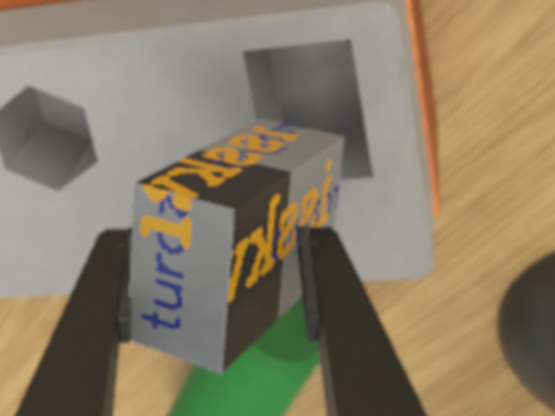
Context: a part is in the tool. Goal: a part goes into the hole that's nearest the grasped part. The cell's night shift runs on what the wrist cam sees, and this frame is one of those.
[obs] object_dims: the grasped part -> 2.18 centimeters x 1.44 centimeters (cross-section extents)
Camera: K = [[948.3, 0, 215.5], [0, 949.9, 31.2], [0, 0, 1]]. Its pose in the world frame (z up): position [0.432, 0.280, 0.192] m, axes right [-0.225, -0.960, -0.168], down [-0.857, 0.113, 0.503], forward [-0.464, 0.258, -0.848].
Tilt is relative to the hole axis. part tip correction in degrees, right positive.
-18
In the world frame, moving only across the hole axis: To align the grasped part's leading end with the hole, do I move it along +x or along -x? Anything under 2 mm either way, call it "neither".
+x
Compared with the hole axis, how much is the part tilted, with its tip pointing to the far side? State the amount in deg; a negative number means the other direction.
8
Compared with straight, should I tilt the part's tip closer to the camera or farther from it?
Closer to the camera.
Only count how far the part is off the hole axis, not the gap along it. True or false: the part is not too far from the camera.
False
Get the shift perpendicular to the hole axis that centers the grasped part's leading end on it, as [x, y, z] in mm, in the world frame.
[7.2, -1.8, -1.1]
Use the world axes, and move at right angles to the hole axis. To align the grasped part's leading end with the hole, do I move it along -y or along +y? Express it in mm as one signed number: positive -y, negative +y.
2
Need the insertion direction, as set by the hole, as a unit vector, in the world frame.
[-0.16, 0.00, -0.99]
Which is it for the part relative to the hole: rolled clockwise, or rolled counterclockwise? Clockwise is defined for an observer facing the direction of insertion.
Clockwise
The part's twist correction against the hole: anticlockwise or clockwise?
The twist correction is anticlockwise.
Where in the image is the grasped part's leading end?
(296, 191)
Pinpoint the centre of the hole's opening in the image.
(308, 115)
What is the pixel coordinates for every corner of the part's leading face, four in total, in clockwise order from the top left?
(261, 117), (344, 136), (331, 267), (250, 244)
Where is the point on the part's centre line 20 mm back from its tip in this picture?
(240, 232)
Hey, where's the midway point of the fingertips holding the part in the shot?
(217, 237)
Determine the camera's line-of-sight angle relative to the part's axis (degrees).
29
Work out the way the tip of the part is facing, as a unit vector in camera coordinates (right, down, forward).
[0.47, -0.14, 0.87]
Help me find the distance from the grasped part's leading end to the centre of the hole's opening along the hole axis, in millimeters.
13
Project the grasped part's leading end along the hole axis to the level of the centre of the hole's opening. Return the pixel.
(305, 153)
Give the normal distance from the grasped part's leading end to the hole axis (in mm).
7
